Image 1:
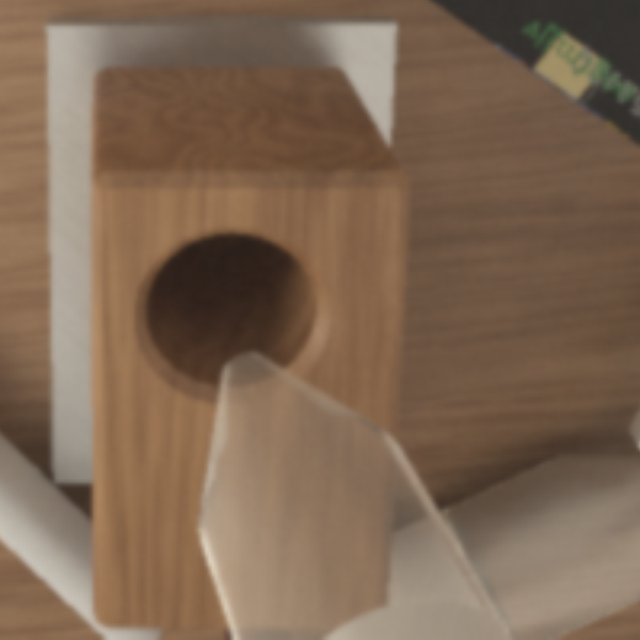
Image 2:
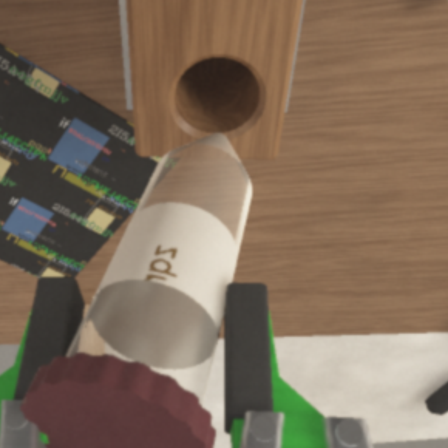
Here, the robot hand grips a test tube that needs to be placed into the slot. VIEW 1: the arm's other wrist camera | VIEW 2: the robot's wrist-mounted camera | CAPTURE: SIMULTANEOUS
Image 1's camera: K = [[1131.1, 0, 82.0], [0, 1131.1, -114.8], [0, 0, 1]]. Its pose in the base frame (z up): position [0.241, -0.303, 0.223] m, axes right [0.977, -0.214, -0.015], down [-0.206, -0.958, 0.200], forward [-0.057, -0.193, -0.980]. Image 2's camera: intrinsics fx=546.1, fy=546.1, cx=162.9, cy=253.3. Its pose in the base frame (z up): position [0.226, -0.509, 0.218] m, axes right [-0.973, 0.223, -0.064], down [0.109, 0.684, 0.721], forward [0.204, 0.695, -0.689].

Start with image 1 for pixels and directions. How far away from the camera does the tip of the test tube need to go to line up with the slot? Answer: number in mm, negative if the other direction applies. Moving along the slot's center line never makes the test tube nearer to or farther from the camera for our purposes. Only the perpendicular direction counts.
3.4
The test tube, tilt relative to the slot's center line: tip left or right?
Left
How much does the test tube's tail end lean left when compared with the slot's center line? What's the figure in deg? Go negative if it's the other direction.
-9.6
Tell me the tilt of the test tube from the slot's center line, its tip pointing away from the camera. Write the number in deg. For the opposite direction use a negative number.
-6.3
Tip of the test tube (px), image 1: (245, 372)
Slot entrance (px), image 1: (232, 317)
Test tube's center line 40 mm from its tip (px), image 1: (353, 609)
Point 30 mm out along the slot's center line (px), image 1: (257, 441)
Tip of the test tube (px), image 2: (217, 142)
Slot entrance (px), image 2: (216, 100)
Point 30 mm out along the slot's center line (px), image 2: (217, 154)
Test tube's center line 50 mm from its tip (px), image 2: (181, 244)
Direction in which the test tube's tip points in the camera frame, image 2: [0.25, -0.65, 0.72]
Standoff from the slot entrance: 19.4 mm
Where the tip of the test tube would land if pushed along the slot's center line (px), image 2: (217, 109)
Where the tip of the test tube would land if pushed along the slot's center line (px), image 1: (230, 299)
